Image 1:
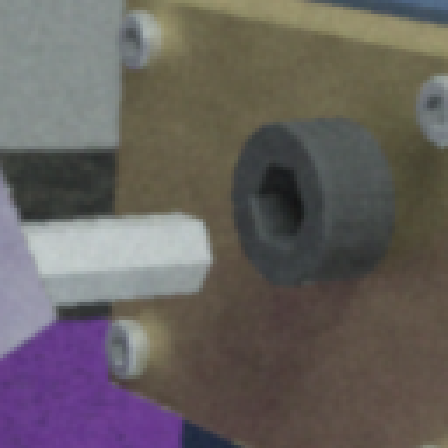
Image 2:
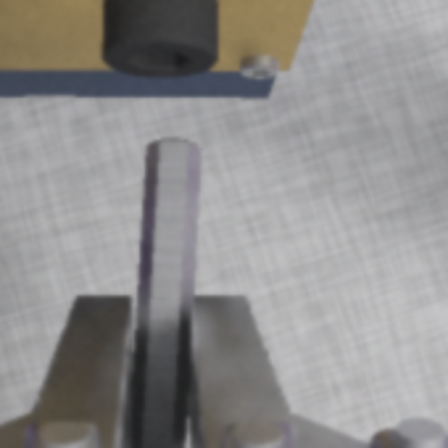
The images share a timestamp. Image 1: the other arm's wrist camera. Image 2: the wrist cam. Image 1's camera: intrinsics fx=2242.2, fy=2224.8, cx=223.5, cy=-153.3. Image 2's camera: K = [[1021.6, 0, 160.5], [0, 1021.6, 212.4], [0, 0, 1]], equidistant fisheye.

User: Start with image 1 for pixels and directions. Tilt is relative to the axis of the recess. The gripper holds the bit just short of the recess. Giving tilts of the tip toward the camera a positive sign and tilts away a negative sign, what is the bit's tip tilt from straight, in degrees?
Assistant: +2.3°
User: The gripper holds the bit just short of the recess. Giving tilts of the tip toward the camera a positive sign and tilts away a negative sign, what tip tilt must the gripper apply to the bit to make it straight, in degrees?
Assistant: -2.3°
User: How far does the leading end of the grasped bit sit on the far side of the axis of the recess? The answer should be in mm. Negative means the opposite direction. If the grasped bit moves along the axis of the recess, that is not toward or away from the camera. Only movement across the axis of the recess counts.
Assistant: -1.1
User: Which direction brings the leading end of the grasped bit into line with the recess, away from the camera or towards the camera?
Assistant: Away
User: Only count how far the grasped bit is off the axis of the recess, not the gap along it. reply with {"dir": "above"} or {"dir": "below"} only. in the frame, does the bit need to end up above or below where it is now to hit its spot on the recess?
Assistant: {"dir": "above"}
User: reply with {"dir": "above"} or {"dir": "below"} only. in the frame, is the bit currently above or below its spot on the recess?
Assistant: {"dir": "below"}
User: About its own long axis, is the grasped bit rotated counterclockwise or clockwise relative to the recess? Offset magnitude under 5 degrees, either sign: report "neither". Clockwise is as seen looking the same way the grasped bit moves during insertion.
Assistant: neither
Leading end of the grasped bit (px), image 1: [194, 252]
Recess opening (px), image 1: [276, 204]
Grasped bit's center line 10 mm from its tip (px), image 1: [97, 260]
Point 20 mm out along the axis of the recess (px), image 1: [94, 221]
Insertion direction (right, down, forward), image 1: [0.82, 0.01, 0.57]
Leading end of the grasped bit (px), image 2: [174, 144]
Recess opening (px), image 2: [160, 61]
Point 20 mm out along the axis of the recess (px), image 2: [158, 210]
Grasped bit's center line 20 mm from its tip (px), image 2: [165, 294]
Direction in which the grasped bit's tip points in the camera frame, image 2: [0.06, -0.98, 0.19]
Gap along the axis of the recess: 10.5 mm
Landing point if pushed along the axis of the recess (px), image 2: [174, 68]
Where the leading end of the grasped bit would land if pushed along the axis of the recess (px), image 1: [287, 242]
